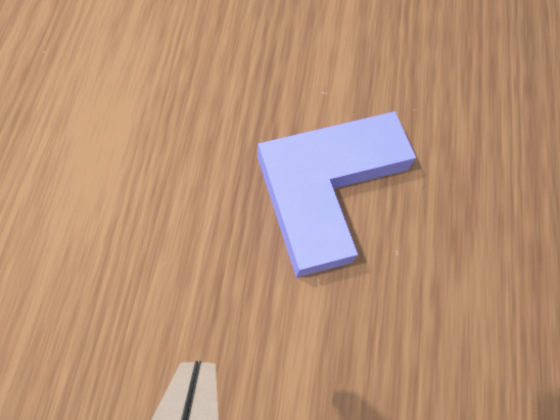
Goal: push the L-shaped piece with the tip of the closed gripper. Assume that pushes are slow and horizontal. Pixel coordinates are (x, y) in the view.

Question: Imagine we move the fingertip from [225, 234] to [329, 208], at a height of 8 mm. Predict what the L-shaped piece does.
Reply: It slides, and turns counterclockwise by about 20° (seen from above).
